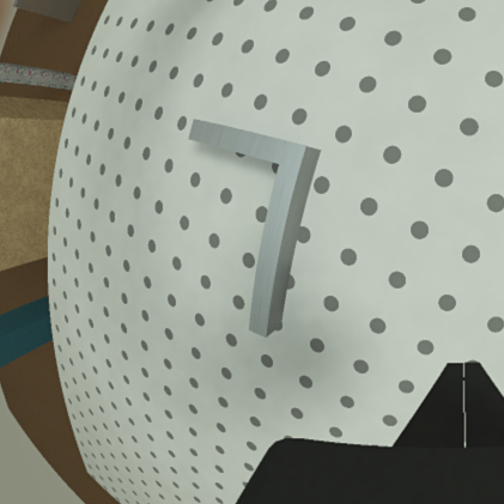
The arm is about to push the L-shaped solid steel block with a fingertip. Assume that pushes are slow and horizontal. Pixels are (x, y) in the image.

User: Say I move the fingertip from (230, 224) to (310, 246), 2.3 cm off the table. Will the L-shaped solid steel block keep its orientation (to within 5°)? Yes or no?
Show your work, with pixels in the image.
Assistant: In the image, it goes mostly right.
The center of mass is at (262, 200). Projected to the push's height, it's at (257, 201).
The push's line passes below the center of mass.
Pushing right, below the center of mass, turns it counterclockwise.
Answer: No
